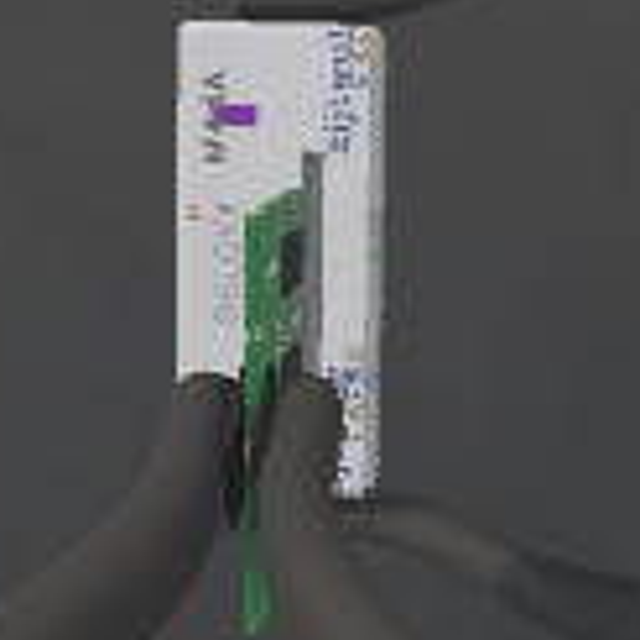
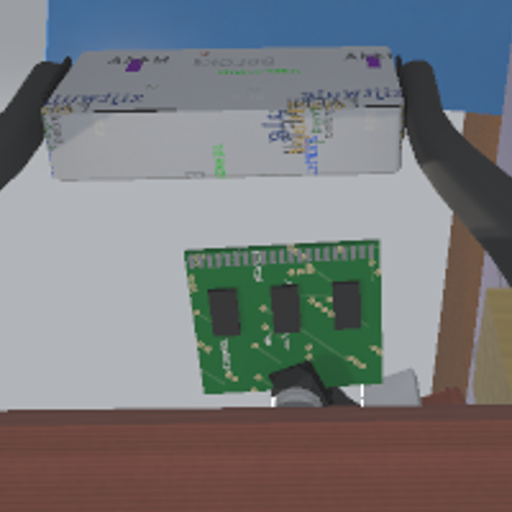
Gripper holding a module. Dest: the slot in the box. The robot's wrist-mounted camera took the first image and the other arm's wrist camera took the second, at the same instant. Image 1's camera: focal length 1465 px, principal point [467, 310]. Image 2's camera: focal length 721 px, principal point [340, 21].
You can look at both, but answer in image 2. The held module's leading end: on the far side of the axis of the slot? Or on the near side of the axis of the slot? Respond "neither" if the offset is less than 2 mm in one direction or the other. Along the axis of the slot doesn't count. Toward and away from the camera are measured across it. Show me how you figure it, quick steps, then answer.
Leading end at [282, 246], slot at [261, 155]
Gap along the axis ≈ 23.4 mm
Pushed straight in, it lands at [279, 155]
Its miss has a component of 1.2 px to the near side
Scale that way ≈ 2.55 px/mm
Offset = 1.2 / 2.55 = 0.5 mm
So: neither
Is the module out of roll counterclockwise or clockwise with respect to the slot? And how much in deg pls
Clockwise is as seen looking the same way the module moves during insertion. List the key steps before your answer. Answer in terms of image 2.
Across its leading end, its midline runs from [185, 251] to [378, 240]
Matched to the slot, that would run from [185, 251] to [378, 240]
So it's rolled about 0°
So: 0°
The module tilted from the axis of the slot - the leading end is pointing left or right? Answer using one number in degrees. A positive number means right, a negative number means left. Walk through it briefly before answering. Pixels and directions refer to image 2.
Leading end at [282, 246]
30 mm back along its center line: [290, 349]
If it were straight, that would be at [286, 349]
The difference has a component of 4.7 px right
At about 4.23 px/mm, that's 4.7 / 4.23 = 1.1 mm
Its back end leans asin(1.1 / 30) = 2° that way, so its leading end points left
So: -2
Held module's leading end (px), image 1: [295, 355]
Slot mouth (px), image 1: [311, 306]
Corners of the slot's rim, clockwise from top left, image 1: [303, 150], [324, 151], [319, 458], [298, 457]
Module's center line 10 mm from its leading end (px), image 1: [286, 369]
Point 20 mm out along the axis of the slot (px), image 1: [296, 322]
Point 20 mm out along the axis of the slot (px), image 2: [264, 233]
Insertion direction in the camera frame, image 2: [0.00, -0.93, -0.37]
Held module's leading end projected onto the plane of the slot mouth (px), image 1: [312, 332]
